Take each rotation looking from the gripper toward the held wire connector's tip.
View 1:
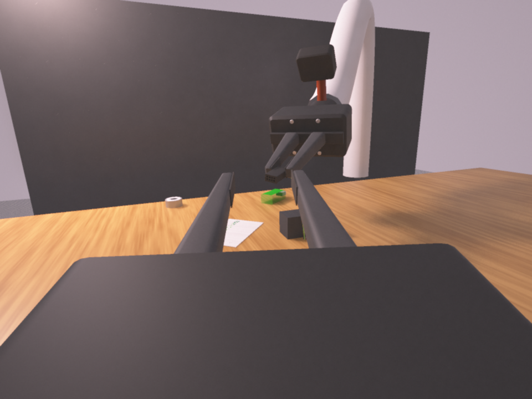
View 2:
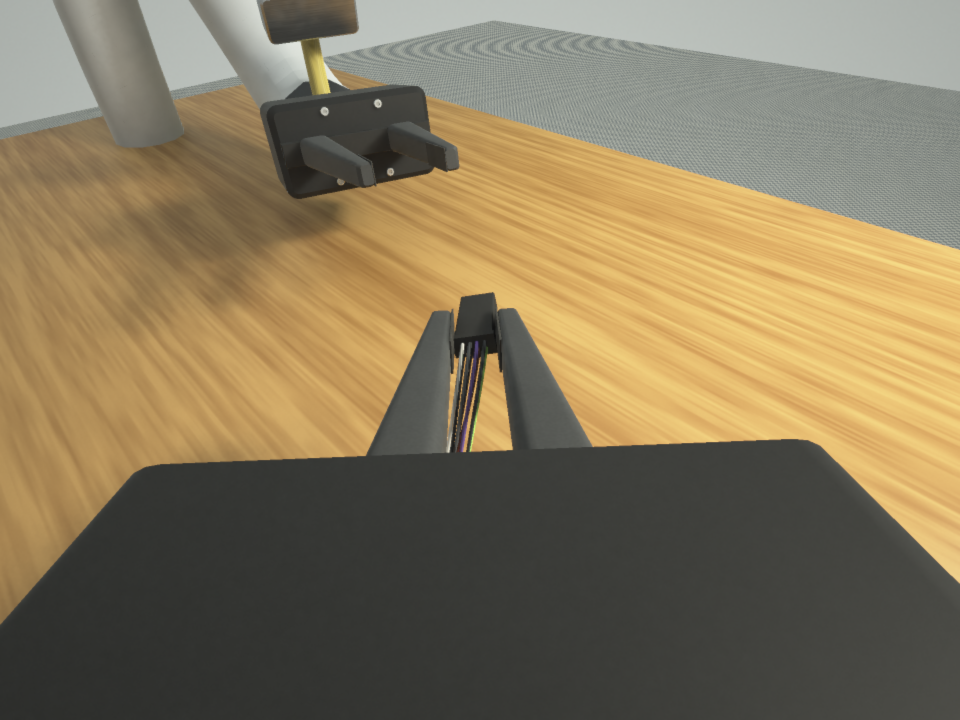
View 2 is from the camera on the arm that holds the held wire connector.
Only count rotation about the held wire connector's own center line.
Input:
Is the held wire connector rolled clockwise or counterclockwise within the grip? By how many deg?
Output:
10° counterclockwise
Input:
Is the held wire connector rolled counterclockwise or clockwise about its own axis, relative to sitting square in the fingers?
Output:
counterclockwise
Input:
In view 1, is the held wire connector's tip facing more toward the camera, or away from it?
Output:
toward
